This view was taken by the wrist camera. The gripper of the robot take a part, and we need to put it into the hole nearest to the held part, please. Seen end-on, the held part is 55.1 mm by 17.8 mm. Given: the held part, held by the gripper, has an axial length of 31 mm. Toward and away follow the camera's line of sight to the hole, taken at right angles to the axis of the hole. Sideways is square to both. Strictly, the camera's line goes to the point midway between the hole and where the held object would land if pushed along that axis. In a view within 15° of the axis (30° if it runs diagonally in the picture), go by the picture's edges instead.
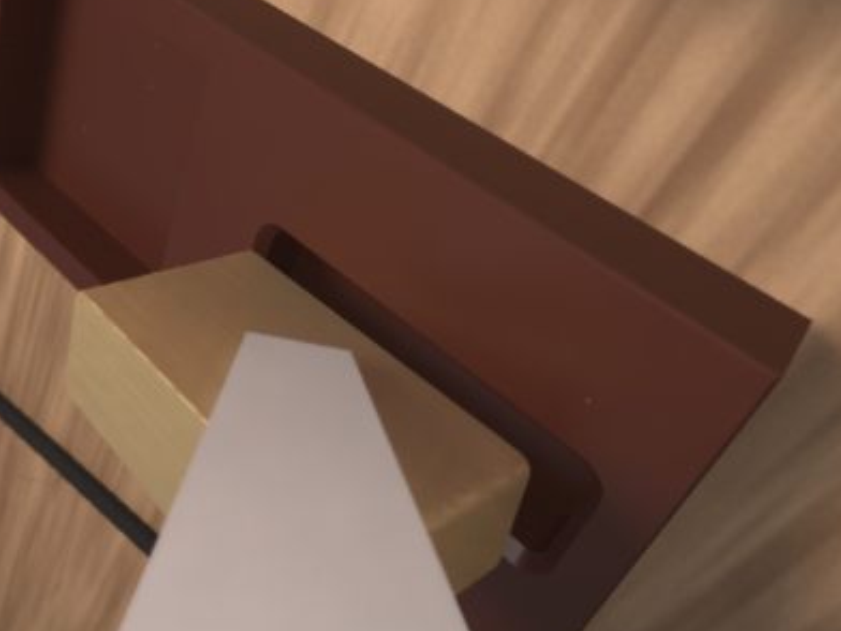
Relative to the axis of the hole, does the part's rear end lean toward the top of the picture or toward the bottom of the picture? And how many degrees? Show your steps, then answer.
Leading end at (354, 388)
30 mm back along its center line: (183, 459)
If it were straight, that would be at (207, 500)
The difference has a component of 47.8 px toward the top of the picture
At about 8.66 px/mm, that's 47.8 / 8.66 = 5.5 mm
Its rear end leans asin(5.5 / 30) = 11° that way, so its leading end points toward the bottom of the picture
So: 11 deg up

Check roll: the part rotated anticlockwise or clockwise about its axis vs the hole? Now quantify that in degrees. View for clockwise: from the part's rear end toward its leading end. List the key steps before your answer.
Across its leading end, its midline runs from (237, 292) to (513, 520)
Matched to the hole, that would run from (244, 268) to (500, 548)
So it's rolled about 10° anticlockwise
So: 10 deg anticlockwise

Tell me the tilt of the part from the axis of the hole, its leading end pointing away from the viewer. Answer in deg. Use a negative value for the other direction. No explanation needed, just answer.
0

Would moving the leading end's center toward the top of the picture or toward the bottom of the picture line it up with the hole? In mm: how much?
2.8 mm down

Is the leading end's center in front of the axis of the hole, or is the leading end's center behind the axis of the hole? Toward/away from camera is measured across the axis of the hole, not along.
Behind
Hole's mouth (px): (390, 386)
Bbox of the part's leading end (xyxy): [229, 245, 534, 575]
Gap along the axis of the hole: 5.3 mm
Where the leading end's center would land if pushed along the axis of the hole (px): (374, 372)
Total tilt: 11 deg
